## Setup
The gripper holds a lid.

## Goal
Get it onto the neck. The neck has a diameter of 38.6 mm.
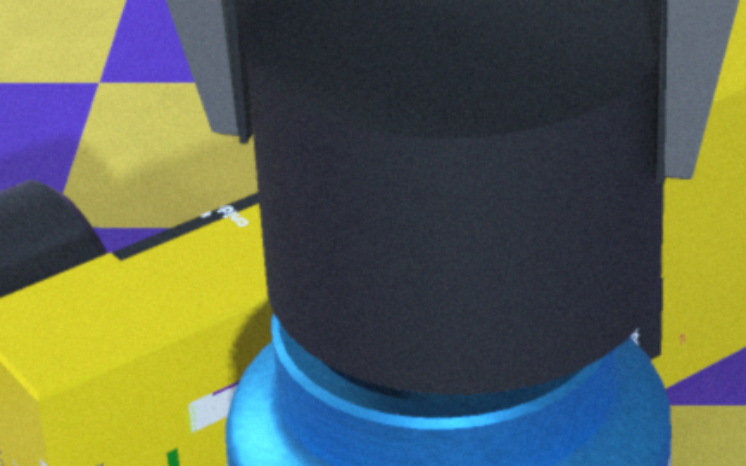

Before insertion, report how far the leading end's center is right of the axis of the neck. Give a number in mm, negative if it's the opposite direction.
2.3

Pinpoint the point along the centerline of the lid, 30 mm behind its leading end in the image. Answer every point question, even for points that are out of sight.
(457, 35)

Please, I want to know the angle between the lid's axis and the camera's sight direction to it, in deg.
53 deg

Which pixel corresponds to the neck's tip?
(444, 310)

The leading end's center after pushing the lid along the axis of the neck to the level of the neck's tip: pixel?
(465, 311)

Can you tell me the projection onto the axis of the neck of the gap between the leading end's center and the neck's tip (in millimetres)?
5.8 mm

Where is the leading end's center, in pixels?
(464, 269)

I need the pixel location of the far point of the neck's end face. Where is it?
(442, 214)

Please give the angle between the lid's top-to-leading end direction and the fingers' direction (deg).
0 deg

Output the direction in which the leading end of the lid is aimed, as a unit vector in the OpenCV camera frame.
[0.01, 0.84, 0.55]
